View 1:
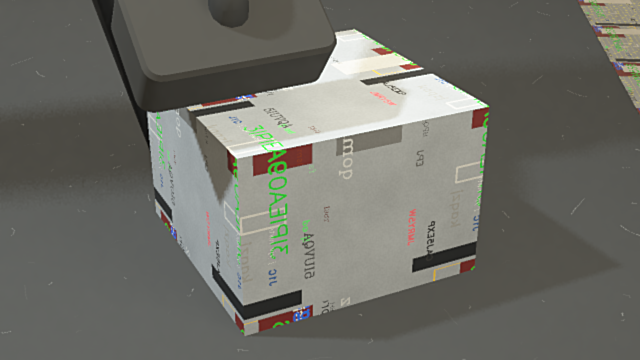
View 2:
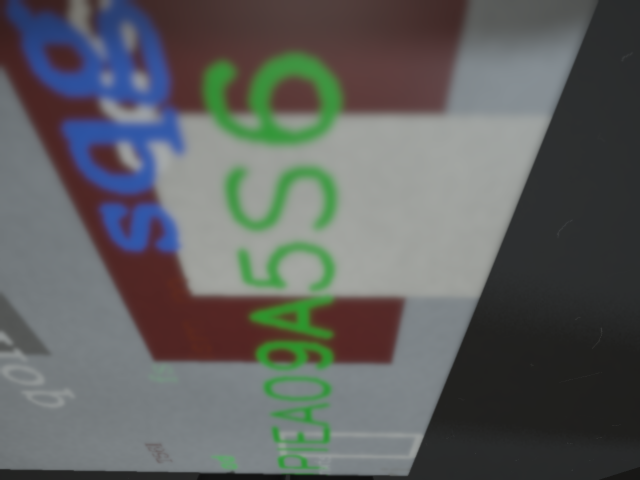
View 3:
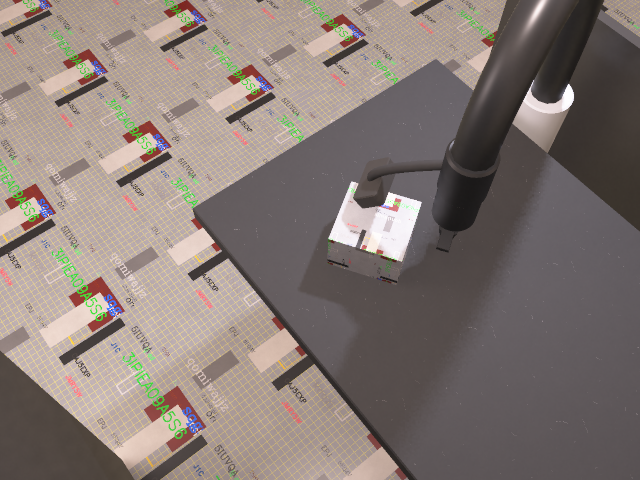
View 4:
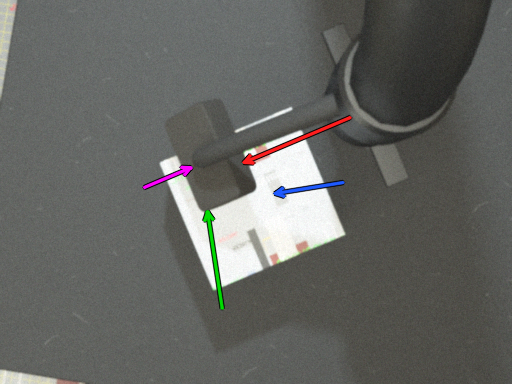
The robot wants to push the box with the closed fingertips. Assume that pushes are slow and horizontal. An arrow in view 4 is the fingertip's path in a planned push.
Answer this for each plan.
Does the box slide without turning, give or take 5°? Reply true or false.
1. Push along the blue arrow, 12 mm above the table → true
